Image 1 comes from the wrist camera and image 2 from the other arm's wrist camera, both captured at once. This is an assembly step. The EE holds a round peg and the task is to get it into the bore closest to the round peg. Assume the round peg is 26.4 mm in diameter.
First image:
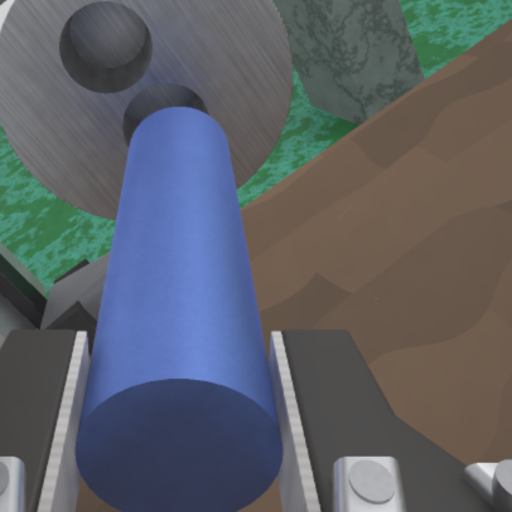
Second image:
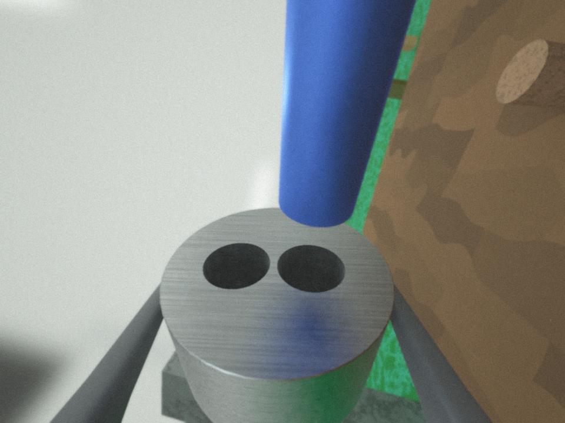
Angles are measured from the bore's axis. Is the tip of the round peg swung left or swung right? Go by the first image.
It's swung right.
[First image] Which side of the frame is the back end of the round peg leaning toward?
Left
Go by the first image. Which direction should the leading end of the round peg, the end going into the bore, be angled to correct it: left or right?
left
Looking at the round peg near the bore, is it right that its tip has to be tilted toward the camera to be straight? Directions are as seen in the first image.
No
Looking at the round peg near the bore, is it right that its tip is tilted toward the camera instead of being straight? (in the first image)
Yes
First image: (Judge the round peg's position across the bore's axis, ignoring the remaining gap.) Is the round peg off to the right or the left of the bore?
It's off to the right.
